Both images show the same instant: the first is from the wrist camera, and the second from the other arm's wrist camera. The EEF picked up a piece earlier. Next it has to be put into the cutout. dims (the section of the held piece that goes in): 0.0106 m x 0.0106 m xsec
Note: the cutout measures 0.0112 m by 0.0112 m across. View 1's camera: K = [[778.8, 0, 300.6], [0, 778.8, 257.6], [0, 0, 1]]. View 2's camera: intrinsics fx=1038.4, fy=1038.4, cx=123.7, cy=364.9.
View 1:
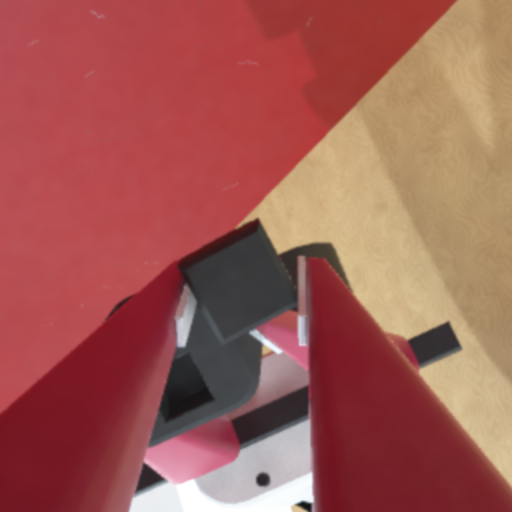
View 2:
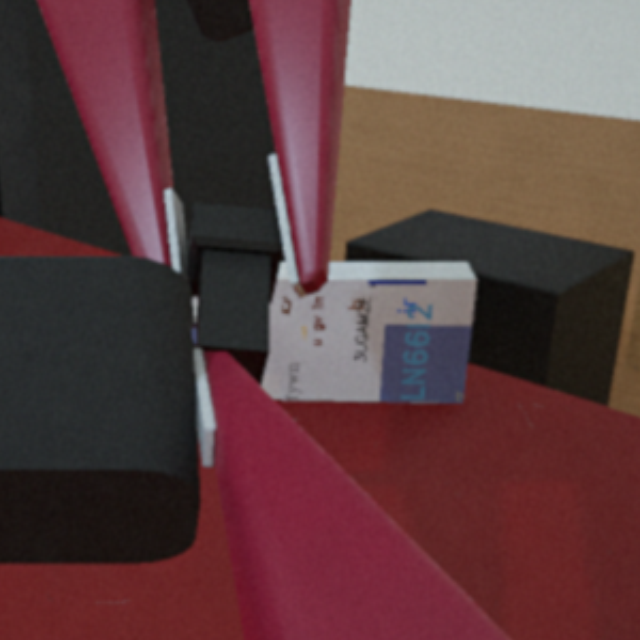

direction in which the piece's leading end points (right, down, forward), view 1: [-0.08, -0.16, 0.98]
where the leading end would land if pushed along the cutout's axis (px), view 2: x=230, y=373
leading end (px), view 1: x=239, y=257
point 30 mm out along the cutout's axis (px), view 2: x=73, y=140
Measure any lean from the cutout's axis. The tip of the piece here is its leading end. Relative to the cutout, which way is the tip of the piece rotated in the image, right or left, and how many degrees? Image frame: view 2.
Left, 5 degrees
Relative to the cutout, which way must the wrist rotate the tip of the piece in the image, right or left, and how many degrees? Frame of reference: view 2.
Right, 5 degrees
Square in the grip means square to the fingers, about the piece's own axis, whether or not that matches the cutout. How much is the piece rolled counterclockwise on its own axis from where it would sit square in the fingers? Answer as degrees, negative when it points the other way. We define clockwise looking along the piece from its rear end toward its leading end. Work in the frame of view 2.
27
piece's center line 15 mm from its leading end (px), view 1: x=240, y=271
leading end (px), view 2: x=229, y=369
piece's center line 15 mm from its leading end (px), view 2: x=232, y=293
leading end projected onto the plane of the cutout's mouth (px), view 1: x=240, y=256
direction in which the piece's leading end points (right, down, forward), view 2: [-0.09, 0.80, -0.59]
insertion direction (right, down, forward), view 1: [-0.02, -0.23, 0.97]
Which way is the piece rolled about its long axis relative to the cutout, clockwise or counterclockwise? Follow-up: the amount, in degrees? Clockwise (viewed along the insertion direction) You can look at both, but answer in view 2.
counterclockwise, 2°
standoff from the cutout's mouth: 1 mm
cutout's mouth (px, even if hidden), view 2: x=66, y=295
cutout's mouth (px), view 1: x=176, y=388
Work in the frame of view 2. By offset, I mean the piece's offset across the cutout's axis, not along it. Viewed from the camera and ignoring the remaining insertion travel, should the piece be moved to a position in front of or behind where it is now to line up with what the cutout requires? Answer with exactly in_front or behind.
in_front
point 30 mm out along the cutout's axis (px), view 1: x=152, y=459
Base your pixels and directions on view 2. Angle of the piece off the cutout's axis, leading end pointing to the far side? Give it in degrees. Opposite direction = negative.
-2
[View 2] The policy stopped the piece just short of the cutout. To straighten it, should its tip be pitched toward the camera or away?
Its tip should be pitched away from the camera.
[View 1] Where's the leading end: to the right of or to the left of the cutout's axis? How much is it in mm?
right, 4 mm
